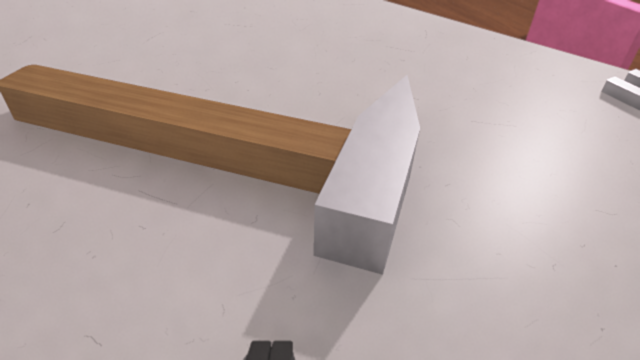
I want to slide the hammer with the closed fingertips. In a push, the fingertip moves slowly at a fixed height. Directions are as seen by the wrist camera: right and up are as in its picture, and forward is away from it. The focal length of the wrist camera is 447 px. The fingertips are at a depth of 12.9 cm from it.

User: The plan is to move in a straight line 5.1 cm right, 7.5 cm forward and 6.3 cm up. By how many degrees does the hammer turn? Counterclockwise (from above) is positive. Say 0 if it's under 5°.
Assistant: 34

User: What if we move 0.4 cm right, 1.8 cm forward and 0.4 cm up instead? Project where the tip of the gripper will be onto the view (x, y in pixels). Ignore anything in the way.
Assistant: (290, 318)
